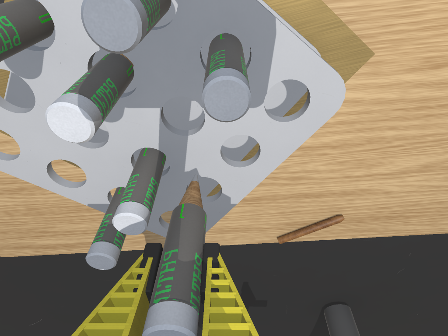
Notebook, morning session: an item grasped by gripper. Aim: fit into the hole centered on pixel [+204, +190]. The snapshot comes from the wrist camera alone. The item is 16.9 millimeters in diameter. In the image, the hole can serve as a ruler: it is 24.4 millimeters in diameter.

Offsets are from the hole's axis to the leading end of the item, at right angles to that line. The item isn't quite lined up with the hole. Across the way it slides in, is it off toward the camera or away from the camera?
toward
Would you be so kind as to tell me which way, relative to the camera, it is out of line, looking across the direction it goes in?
Toward the camera
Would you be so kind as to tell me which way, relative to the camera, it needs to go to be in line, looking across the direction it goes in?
Away from the camera
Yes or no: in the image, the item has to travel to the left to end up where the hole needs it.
No
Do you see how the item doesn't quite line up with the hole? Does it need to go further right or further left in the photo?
It needs to go further right.
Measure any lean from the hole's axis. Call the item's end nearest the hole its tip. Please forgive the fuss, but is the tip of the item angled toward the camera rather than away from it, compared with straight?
No
